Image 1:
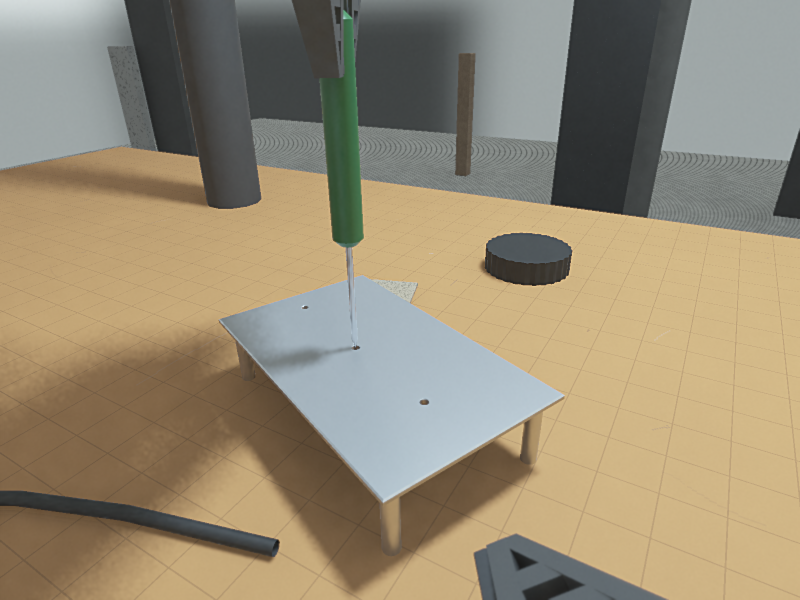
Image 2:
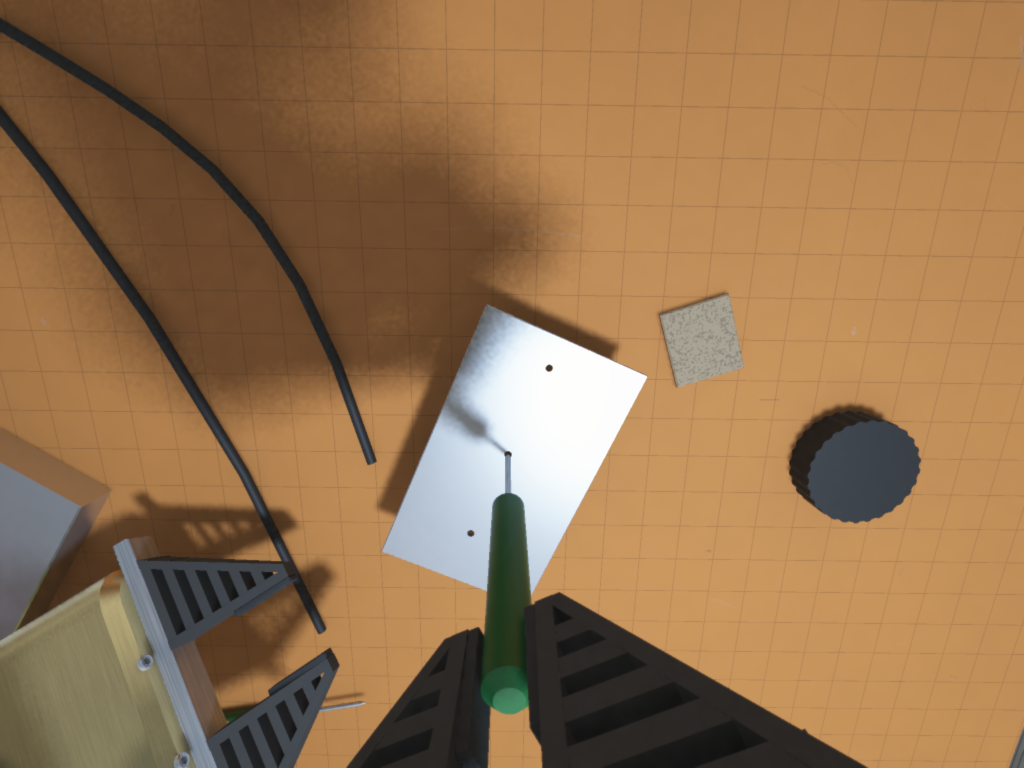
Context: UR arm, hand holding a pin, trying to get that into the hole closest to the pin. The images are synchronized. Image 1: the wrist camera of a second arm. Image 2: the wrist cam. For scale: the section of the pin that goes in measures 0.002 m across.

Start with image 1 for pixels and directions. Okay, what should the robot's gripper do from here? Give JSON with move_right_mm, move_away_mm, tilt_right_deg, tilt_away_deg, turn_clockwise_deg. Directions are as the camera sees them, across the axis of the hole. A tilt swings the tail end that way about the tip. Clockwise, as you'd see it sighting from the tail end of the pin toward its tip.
{"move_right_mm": 0.1, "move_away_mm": 0.0, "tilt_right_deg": 0, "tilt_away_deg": 0, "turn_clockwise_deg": 0}
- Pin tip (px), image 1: (355, 347)
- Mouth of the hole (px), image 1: (355, 347)
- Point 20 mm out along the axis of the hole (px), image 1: (352, 292)
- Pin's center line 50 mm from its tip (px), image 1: (345, 196)
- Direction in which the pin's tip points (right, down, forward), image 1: [0.02, 0.89, 0.45]
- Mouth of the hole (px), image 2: (508, 454)
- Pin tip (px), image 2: (507, 454)
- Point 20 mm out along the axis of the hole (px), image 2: (508, 479)
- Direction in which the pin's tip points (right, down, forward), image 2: [0.00, -0.23, 0.97]
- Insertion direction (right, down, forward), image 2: [0.00, -0.23, 0.97]
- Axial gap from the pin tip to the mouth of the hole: 0 mm
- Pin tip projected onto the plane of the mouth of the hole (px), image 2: (507, 454)
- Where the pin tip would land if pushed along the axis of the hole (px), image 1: (355, 347)

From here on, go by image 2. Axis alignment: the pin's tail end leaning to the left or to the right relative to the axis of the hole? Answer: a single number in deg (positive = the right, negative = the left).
0
